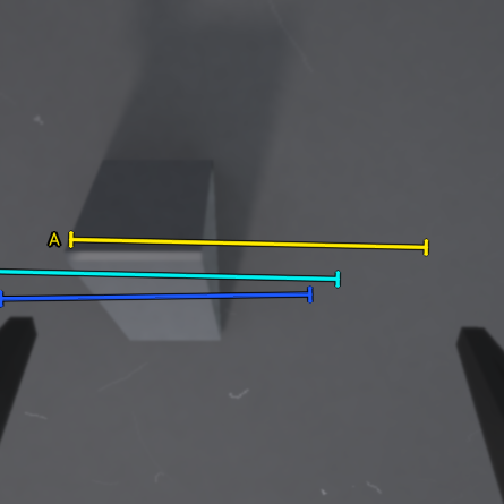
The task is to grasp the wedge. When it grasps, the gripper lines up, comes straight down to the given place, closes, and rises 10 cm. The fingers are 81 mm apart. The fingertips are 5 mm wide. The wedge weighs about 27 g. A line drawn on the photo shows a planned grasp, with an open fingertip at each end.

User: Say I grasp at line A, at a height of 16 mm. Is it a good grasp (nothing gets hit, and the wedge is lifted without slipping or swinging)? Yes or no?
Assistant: Yes
